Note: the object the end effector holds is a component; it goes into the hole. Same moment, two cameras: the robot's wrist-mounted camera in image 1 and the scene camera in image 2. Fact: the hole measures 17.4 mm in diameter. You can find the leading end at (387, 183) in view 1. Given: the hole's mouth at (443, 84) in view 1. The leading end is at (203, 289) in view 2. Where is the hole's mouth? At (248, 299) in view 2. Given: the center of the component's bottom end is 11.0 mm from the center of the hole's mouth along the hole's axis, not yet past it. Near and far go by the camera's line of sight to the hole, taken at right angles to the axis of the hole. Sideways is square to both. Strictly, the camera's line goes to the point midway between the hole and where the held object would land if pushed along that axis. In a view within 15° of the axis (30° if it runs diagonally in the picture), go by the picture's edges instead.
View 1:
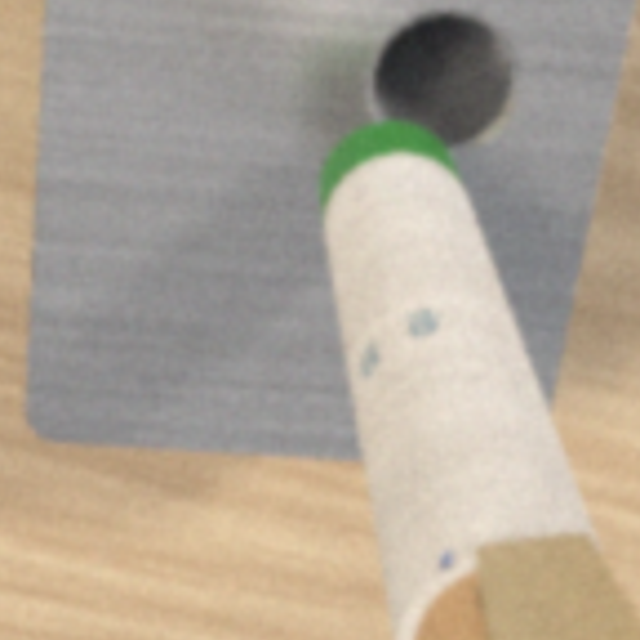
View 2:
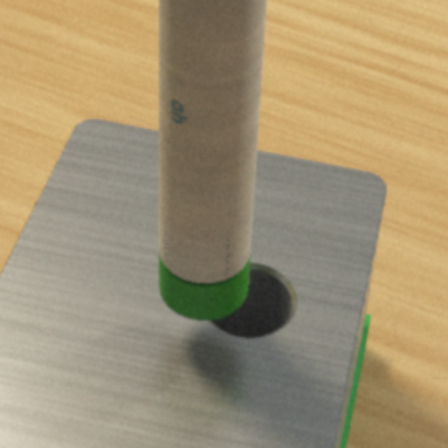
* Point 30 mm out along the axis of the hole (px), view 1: (485, 179)
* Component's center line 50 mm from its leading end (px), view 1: (446, 402)
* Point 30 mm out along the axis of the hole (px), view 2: (257, 190)
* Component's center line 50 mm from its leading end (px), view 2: (210, 83)
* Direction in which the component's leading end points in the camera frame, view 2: [-0.05, 0.77, 0.64]
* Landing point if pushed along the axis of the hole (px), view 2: (201, 327)
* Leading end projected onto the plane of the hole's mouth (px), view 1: (376, 149)

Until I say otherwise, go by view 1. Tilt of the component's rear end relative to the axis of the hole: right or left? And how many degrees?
Left, 0.6°

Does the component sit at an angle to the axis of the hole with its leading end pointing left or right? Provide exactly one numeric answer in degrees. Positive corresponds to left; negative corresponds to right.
-0.6

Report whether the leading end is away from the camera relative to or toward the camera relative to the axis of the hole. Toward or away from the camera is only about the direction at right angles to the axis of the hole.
Away
